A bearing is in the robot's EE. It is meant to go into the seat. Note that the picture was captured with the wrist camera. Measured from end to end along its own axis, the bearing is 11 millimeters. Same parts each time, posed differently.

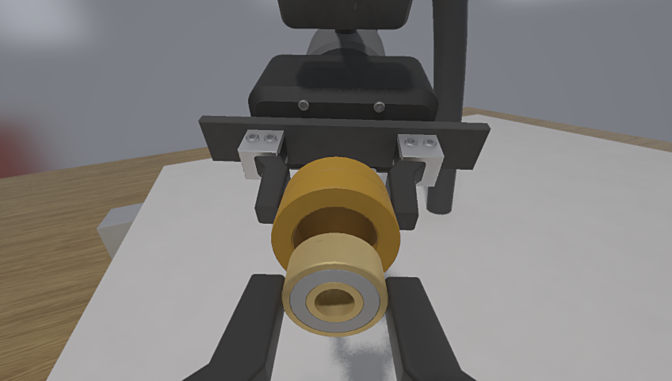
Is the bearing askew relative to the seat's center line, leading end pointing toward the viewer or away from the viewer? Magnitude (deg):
0 deg
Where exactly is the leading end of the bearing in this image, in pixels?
(335, 271)

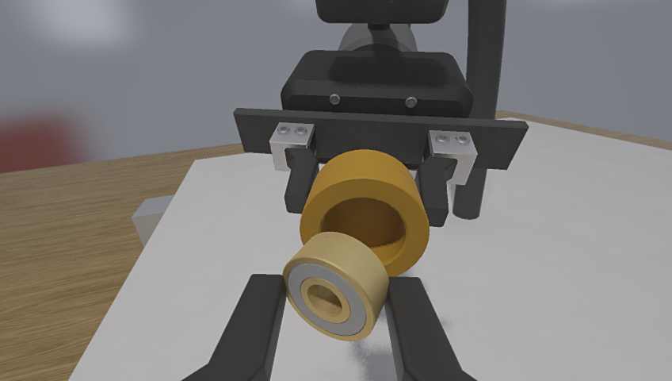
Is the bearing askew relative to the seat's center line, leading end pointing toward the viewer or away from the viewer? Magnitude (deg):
0 deg
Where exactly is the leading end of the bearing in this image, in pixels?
(343, 272)

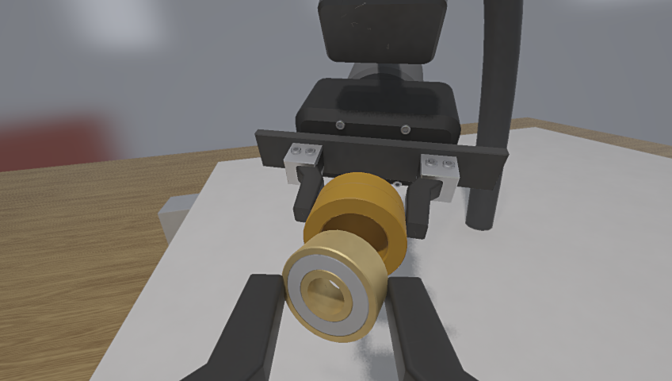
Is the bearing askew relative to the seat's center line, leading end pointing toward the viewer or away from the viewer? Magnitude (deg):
Away, 10 deg
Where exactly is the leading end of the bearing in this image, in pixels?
(342, 274)
